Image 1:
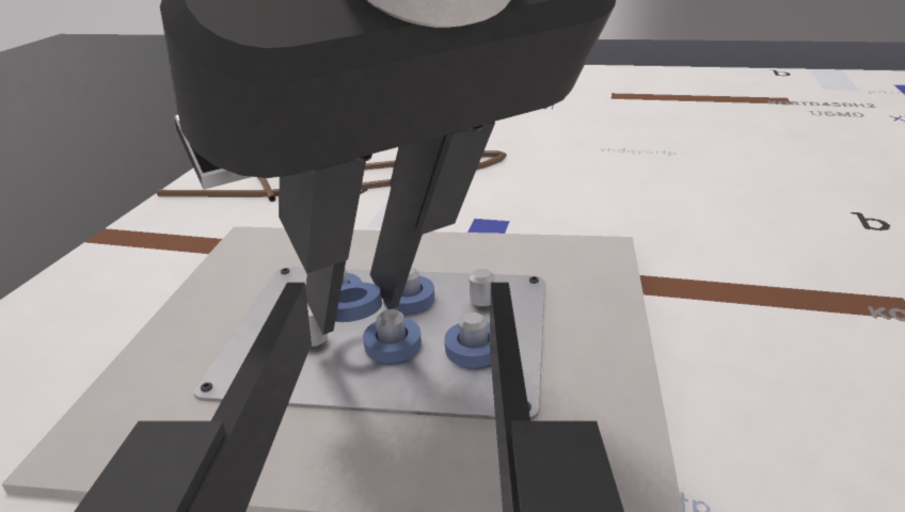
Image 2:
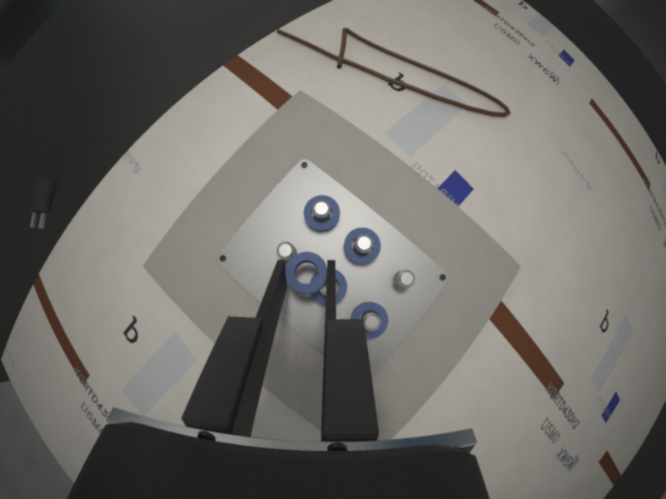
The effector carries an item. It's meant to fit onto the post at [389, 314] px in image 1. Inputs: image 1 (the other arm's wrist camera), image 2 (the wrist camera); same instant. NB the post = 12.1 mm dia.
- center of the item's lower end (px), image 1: x=353, y=308
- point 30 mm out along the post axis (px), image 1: x=382, y=254
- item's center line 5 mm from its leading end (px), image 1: x=351, y=298
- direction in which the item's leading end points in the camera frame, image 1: [0.11, 0.92, 0.38]
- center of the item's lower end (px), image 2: x=307, y=274
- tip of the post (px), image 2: x=328, y=286
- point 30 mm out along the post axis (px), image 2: x=327, y=286
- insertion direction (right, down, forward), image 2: [-0.01, 0.13, 0.99]
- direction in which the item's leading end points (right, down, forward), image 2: [-0.02, 0.29, 0.96]
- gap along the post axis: 4.1 mm
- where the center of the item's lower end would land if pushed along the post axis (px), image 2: x=307, y=274
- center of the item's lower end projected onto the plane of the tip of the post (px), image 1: x=354, y=316
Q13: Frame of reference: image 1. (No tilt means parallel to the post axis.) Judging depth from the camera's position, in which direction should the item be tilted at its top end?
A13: Toward the camera's position
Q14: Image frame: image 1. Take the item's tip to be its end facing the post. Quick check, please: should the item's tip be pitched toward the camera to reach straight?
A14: No
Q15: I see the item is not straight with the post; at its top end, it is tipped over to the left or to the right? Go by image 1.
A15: It is tipped to the left.
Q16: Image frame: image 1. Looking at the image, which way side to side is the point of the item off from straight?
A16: Right
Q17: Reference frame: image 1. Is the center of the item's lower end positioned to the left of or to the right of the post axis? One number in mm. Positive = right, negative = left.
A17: -15.0
